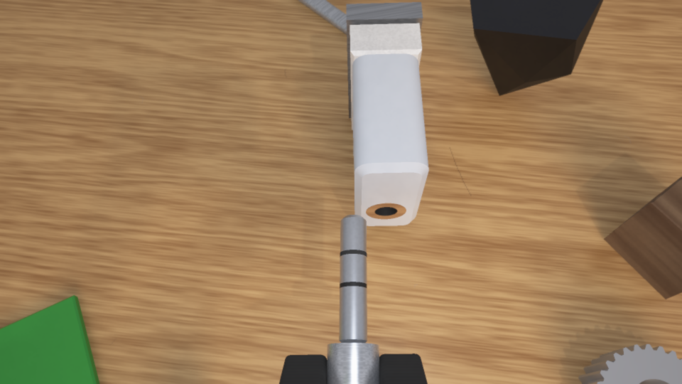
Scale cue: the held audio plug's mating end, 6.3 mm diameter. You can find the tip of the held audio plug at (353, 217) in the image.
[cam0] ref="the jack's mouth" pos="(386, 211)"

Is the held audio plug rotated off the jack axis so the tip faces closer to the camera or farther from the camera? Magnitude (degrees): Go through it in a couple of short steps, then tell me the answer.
If it were straight, the held audio plug would be seen about 67° from end-on
It's seen about 71° from end-on
Its tail end leans 71 - 67 = 4° farther from the camera, so its tip points closer to the camera
So: closer, 4 deg
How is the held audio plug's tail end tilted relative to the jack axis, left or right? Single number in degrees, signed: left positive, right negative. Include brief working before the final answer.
Tip at (353, 217)
30 mm back along its center line: (353, 345)
If it were straight, that would be at (355, 344)
The difference has a component of 3.0 px left
At about 4.52 px/mm, that's 3.0 / 4.52 = 0.7 mm
Its tail end leans asin(0.7 / 30) = 1° that way, so its tip points right
So: 1
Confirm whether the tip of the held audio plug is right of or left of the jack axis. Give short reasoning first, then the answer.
Tip at (353, 217), jack at (386, 211)
Gap along the axis ≈ 11.0 mm
Pushed straight in, it lands at (352, 177)
Its miss has a component of 31.9 px left
Scale that way ≈ 3.63 px/mm
Offset = 31.9 / 3.63 = 8.8 mm
So: left
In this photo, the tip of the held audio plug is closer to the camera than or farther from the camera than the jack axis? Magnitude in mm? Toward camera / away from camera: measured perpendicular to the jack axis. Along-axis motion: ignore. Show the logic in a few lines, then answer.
Tip at (353, 217), jack at (386, 211)
Gap along the axis ≈ 11.0 mm
Pushed straight in, it lands at (352, 177)
Its miss has a component of 34.4 px closer to the camera
Scale that way ≈ 1.54 px/mm
Offset = 34.4 / 1.54 = 22.3 mm
So: closer, 22.3 mm
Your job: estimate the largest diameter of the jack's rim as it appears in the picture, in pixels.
23 px
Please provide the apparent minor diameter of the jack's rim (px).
9 px
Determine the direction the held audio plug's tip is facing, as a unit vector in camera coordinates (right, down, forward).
[0.01, -0.92, 0.39]
